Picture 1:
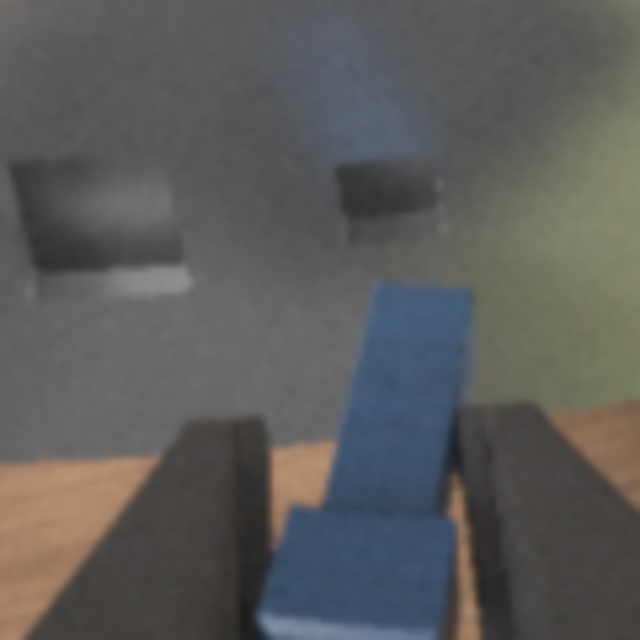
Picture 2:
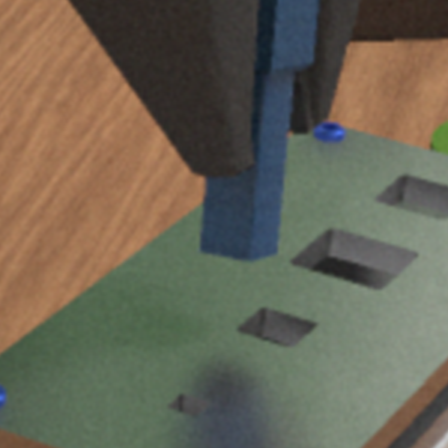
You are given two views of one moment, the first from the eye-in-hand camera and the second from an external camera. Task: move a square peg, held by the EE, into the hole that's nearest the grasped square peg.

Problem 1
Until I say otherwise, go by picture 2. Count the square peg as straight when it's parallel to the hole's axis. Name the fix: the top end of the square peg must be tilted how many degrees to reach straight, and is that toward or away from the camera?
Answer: 13.8 degrees toward the camera
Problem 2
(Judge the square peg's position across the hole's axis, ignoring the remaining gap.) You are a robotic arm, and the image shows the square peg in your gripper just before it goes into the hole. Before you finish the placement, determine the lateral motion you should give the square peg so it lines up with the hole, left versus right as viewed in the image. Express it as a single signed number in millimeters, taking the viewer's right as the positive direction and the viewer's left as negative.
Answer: +7 mm
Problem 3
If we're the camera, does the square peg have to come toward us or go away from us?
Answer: toward us
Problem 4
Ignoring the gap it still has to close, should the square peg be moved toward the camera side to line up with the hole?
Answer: Yes
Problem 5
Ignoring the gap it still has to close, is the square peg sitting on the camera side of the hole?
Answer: No
